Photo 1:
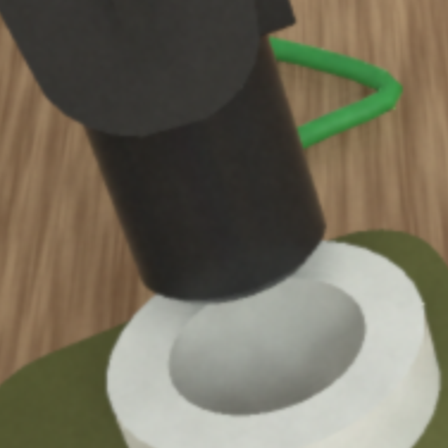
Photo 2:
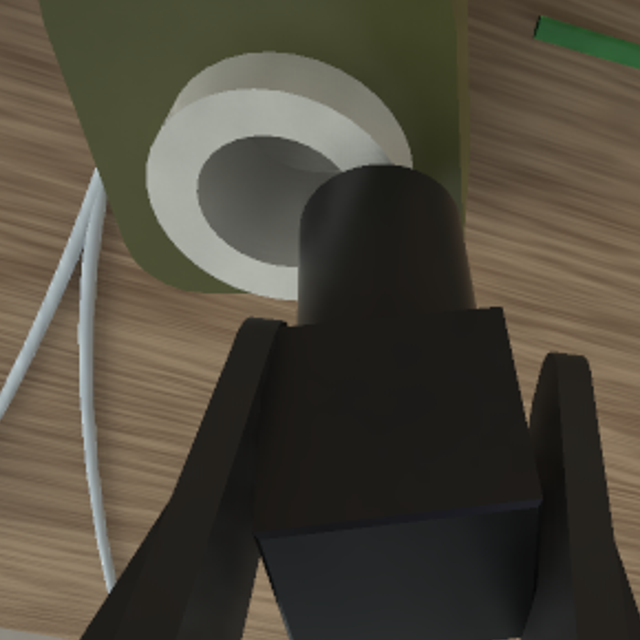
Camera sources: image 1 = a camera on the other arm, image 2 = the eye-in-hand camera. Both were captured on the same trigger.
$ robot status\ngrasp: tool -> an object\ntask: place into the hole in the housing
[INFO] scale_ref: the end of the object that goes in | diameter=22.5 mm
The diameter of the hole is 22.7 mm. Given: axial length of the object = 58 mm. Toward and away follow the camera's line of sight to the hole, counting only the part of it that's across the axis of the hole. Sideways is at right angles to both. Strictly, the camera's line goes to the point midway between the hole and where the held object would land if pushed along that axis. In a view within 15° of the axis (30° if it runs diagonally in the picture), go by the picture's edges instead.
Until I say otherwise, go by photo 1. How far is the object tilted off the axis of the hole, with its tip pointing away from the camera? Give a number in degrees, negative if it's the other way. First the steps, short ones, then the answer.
If it were straight, the object would be seen about 51° from end-on
It's seen about 60° from end-on
Its rear end leans 60 - 51 = 9° away from the camera, so its tip points towards the camera
Answer: -9

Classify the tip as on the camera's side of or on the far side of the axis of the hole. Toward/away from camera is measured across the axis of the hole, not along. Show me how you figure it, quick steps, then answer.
Photo 1: tip at [237, 259], hole at [267, 344]
Photo 2: tip at [380, 223], hole at [278, 205]
Let g be the gap along the axis, d the offset away from photo 1's camera, and s the offset to the right in photo 1
s ≈ -0.2 mm
In photo 1 it looks 10.9 mm out along the axis: 0.75 g + 0.66 d = 10.9
In photo 2 it looks 14.0 mm across the axis (right is positive): 0.96 d + 0.28 s = 14.0
Solving: g = 1.6 mm, d = 14.6 mm
Answer: far side
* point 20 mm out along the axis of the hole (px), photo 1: [225, 215]
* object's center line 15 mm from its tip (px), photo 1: [201, 154]
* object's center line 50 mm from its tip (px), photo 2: [404, 521]
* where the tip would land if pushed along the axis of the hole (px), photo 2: [382, 216]
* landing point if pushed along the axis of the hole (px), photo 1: [241, 269]
